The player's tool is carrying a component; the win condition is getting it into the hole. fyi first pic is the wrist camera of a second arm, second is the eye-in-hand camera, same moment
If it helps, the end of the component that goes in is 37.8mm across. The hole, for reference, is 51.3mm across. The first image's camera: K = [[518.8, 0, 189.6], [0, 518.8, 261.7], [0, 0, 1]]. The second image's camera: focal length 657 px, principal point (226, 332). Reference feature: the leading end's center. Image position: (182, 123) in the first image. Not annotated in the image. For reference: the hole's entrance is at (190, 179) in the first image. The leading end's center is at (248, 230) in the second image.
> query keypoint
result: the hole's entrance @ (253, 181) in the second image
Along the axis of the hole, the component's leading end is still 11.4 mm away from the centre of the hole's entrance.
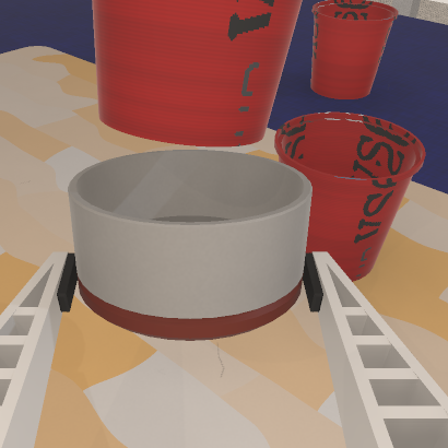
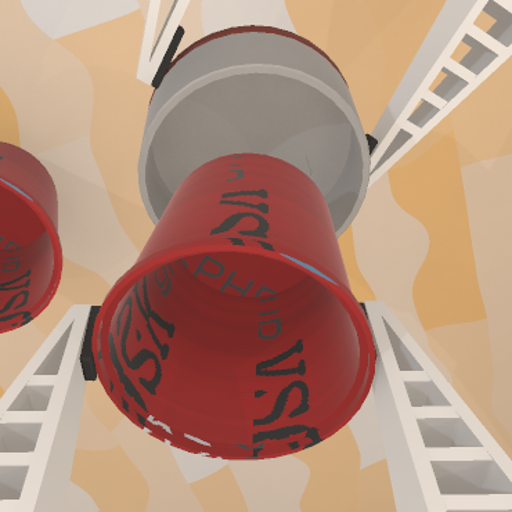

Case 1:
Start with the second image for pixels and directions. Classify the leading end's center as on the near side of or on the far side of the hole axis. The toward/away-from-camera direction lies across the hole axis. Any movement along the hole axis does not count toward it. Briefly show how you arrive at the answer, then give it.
The second image: leading end at (248, 230), hole at (253, 181)
The first image: leading end at (182, 123), hole at (190, 179)
Let g be the gap along the axis, d the offset away from the second image's camera, and s the offset to the right in the second image
s ≈ -2.0 mm
In the second image it looks 10.9 mm out along the axis: 0.5 g + 0.87 d + 0.01 s = 10.9
In the first image it looks 12.7 mm out along the axis: 0.95 g + 0.25 d - 0.17 s = 12.7
Solving: g = 11.4 mm, d = 6.0 mm
=> Far side

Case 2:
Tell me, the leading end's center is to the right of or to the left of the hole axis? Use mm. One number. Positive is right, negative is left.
-2.0

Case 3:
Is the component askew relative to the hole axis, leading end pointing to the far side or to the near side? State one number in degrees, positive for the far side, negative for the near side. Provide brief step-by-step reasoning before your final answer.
If it were straight, the component would be seen about 34° from end-on
It's seen about 30° from end-on
Its rear end leans 34 - 30 = 4° to the near side, so its leading end points to the far side
=> 4

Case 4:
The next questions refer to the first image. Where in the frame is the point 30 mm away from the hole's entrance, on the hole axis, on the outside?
(190, 36)

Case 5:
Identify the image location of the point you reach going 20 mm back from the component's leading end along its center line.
(192, 28)

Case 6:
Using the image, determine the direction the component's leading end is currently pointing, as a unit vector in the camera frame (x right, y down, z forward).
[-0.12, 0.88, 0.46]

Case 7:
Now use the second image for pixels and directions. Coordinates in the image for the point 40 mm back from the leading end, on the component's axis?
(234, 340)

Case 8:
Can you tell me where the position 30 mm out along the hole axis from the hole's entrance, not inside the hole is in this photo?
(259, 256)

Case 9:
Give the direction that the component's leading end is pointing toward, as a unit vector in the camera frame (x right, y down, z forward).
[0.09, -0.62, 0.78]

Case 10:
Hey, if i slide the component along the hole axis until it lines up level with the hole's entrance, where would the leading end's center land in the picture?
(247, 204)

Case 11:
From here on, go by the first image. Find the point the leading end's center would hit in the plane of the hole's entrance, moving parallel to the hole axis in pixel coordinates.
(182, 171)

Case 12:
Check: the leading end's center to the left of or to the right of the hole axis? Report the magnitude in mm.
Left, 1.7 mm

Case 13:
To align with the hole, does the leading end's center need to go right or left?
Right
